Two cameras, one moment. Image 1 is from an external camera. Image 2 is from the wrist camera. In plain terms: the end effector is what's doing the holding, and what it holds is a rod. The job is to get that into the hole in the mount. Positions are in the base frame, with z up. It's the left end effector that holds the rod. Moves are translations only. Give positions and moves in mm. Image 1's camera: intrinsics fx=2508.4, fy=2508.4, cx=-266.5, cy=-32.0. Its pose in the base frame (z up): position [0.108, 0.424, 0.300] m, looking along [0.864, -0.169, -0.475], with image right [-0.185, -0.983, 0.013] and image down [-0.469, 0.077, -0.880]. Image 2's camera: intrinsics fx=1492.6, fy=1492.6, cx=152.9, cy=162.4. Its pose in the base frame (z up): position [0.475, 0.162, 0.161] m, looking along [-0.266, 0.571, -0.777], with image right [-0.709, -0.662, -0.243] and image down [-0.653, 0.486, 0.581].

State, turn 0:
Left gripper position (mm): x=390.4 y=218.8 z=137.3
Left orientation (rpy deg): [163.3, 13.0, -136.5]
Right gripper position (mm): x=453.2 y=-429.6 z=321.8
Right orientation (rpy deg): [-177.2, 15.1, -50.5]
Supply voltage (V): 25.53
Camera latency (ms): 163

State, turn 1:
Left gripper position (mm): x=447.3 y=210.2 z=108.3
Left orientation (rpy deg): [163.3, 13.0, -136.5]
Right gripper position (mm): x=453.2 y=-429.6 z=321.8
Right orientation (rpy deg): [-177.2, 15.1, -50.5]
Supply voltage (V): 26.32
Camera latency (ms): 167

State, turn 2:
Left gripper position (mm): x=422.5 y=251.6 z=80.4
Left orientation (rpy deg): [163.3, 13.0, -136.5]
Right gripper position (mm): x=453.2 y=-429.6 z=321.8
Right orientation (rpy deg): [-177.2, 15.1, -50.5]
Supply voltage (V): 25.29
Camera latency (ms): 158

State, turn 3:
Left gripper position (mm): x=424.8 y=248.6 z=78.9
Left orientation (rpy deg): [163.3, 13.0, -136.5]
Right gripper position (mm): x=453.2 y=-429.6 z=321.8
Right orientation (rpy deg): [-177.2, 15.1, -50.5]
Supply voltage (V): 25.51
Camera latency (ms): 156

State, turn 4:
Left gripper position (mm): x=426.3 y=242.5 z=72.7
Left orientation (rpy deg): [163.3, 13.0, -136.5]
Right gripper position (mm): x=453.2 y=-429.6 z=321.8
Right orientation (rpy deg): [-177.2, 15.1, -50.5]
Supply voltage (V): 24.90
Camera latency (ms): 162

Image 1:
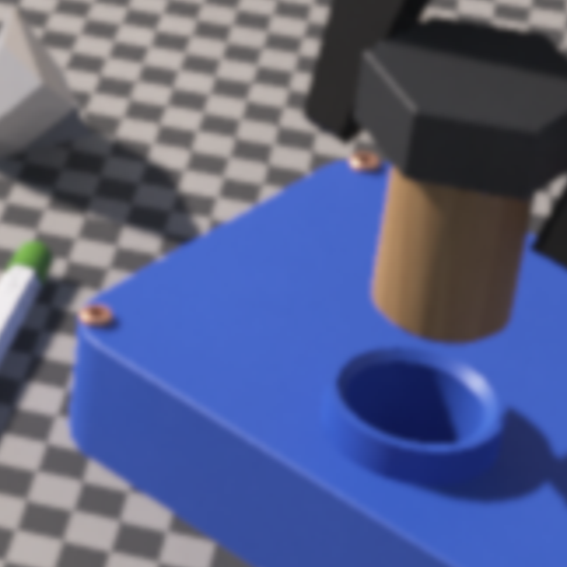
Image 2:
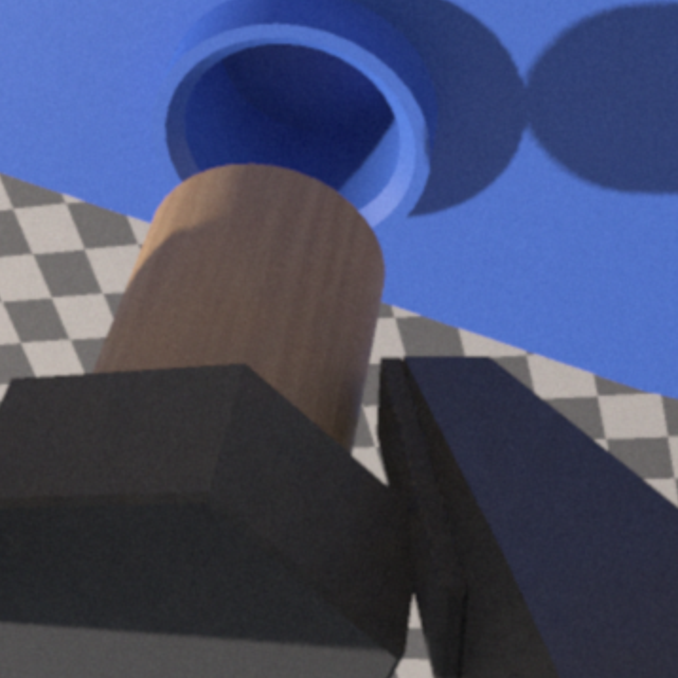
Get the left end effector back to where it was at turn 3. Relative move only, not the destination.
x=-1.5 y=6.1 z=6.2

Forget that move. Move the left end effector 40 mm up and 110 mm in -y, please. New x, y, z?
x=426.3 y=132.5 z=112.7
